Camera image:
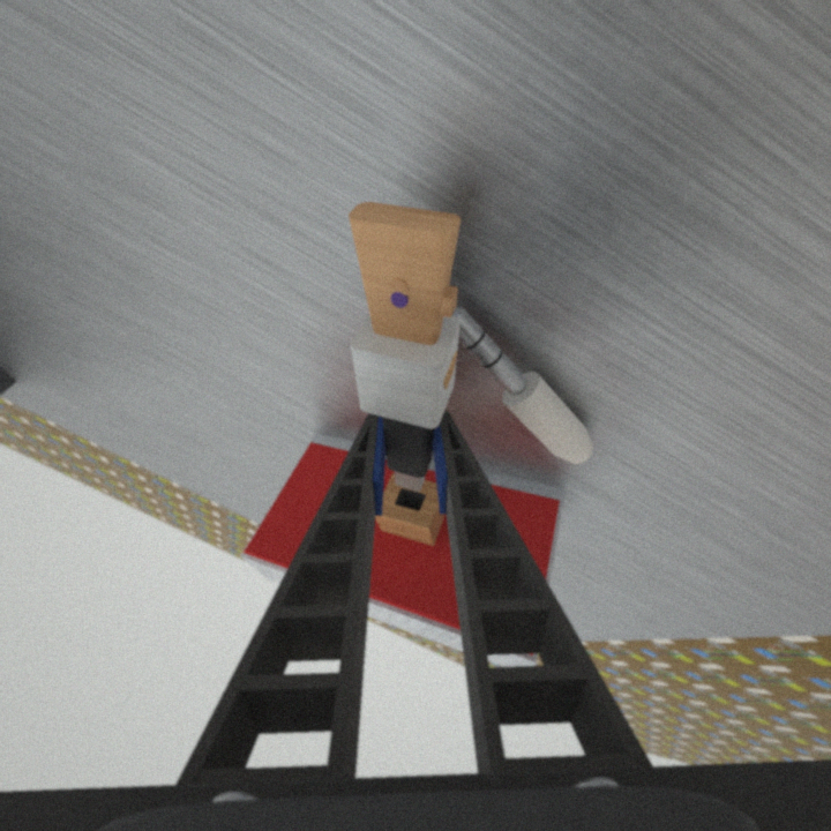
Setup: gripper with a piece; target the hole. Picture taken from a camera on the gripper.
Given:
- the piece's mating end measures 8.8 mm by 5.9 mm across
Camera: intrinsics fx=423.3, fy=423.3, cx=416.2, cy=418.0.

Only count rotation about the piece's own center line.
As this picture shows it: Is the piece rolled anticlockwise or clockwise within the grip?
Clockwise
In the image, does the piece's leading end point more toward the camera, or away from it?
Away
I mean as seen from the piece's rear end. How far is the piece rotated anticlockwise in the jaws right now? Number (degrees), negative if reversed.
-20
